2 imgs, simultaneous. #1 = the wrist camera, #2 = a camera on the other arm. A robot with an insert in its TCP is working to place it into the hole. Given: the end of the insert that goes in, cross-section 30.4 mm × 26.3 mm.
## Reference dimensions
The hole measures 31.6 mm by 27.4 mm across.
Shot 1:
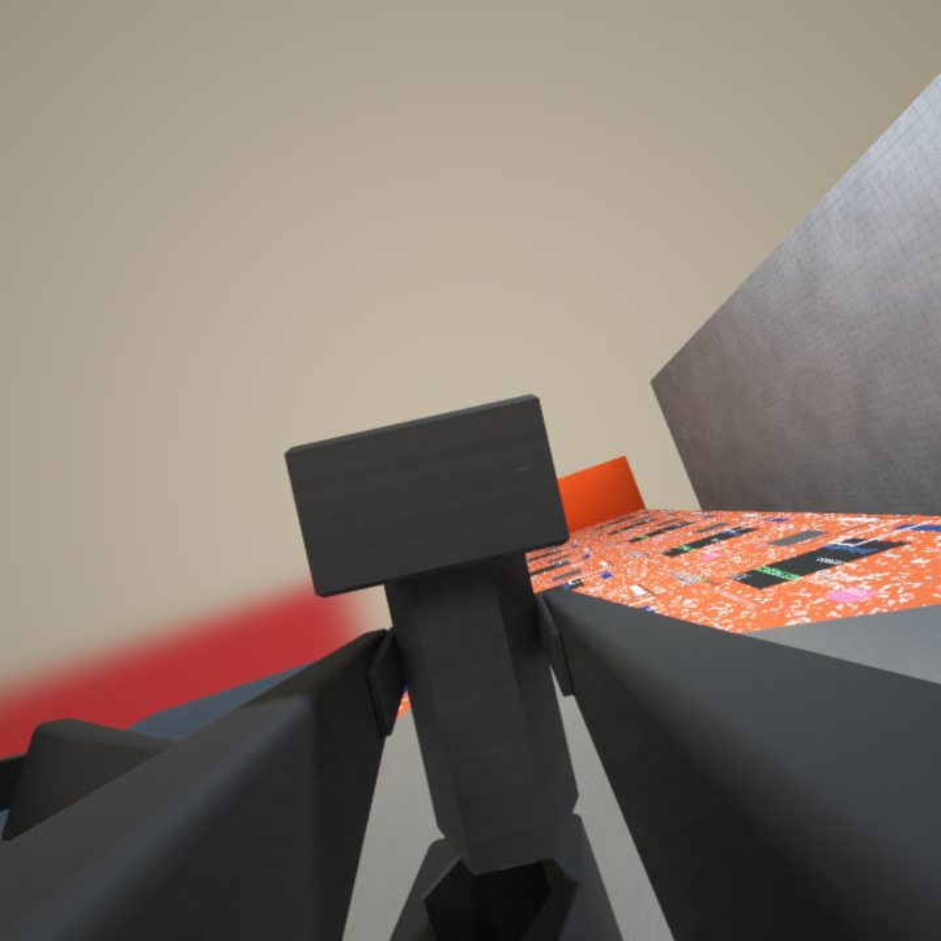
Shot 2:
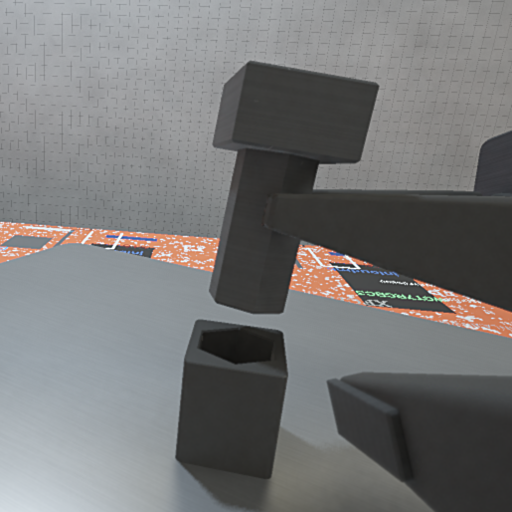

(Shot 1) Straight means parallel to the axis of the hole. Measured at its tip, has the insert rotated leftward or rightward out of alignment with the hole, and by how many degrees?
Leftward, 5°

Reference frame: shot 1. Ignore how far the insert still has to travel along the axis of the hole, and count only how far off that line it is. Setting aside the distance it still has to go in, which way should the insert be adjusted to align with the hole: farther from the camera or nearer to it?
Farther

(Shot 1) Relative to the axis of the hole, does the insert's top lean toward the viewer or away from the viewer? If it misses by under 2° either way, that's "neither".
Toward

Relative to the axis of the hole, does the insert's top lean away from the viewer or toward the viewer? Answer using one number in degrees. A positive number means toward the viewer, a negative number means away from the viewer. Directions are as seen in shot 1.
8

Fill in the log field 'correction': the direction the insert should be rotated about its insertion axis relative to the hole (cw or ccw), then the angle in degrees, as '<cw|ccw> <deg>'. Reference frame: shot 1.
cw 12

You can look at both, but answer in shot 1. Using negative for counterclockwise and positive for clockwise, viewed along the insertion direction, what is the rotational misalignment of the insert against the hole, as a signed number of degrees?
-12°

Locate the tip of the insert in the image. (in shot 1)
(509, 816)

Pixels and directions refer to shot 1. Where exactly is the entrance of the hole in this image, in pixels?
(489, 885)

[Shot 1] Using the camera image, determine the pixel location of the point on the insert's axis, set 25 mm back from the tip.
(483, 699)

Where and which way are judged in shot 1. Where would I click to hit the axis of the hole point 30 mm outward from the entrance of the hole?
(444, 742)

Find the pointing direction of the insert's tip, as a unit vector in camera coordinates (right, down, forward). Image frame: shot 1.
[0.22, 0.98, 0.00]

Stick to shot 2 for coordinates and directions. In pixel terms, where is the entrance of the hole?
(237, 344)

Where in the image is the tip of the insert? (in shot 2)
(244, 303)

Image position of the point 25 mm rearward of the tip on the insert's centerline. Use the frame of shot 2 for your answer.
(258, 240)

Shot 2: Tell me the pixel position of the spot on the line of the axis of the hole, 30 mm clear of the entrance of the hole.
(246, 269)

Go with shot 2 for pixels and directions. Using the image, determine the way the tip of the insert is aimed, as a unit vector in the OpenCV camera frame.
[-0.17, 0.97, 0.20]

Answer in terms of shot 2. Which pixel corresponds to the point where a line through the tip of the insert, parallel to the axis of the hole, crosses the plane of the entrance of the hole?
(240, 334)

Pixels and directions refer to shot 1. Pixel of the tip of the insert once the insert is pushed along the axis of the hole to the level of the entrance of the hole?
(530, 882)
